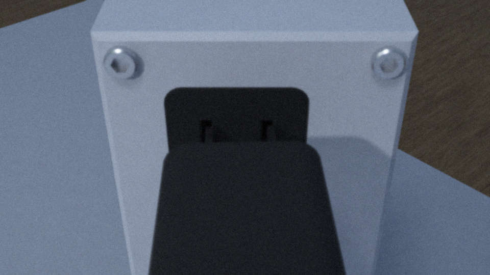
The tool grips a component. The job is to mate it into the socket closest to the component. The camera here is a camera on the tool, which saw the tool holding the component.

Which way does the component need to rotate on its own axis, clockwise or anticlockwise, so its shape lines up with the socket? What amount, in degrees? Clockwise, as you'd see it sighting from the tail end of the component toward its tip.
0 deg
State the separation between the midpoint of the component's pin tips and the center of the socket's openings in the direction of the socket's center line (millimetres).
0.5
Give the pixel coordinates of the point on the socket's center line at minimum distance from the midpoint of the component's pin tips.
[237, 136]
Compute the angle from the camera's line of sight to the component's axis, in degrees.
35
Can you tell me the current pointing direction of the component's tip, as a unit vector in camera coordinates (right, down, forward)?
[-0.03, -0.57, 0.82]
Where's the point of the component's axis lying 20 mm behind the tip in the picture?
[242, 199]
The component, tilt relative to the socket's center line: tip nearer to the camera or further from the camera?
further
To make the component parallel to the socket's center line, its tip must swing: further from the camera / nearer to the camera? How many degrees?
2 deg nearer
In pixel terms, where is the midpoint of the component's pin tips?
[240, 137]
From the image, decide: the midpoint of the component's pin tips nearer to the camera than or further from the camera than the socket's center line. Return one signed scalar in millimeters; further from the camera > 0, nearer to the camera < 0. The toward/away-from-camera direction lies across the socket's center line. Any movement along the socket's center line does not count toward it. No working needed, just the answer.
0.4
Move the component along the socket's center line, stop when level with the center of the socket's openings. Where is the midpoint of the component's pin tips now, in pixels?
[240, 136]
